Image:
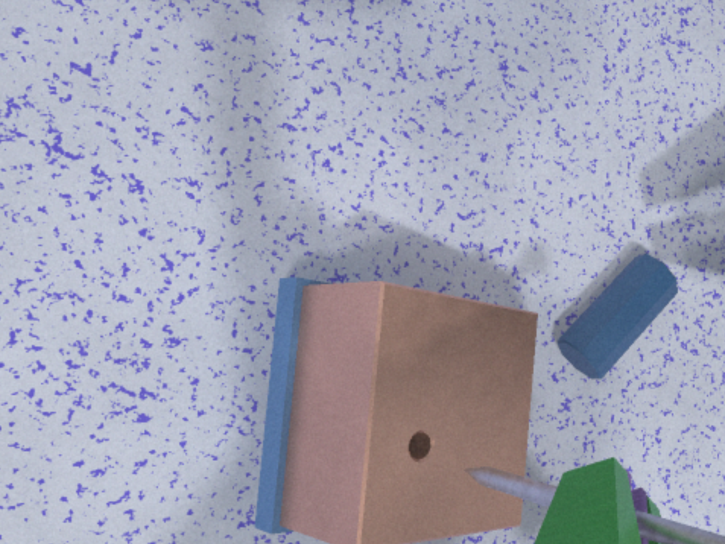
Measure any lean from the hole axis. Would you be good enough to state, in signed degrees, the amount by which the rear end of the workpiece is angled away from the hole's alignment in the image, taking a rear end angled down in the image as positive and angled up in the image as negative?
+4°

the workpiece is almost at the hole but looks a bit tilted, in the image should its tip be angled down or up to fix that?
its tip should be angled down.

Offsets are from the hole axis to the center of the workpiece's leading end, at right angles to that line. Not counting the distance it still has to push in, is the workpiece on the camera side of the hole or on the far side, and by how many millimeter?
On the camera side, 1.7 mm.

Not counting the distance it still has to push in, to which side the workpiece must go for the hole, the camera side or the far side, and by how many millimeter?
To the far side, 1.7 mm.

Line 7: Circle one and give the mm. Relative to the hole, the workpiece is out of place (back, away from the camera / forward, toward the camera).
Forward, toward the camera, 1.7 mm

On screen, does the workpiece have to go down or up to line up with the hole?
Up

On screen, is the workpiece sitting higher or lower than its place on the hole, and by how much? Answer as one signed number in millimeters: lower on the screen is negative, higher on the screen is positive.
-3.2 mm
